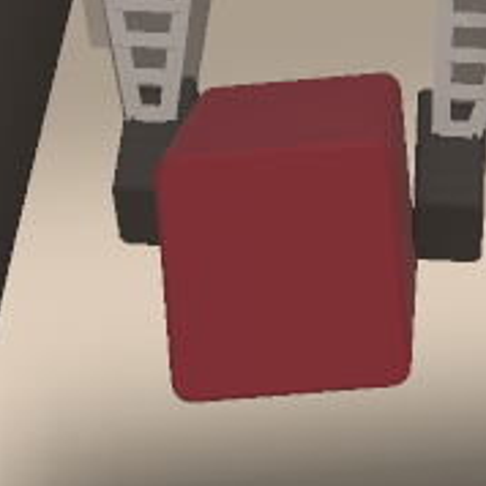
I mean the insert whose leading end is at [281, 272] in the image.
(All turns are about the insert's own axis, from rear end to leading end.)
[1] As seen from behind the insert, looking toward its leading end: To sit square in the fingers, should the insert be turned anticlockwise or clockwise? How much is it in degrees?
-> 8° anticlockwise
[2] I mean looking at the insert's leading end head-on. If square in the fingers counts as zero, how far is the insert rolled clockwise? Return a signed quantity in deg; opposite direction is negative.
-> -8
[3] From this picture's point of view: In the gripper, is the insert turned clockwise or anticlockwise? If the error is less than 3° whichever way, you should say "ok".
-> Anticlockwise
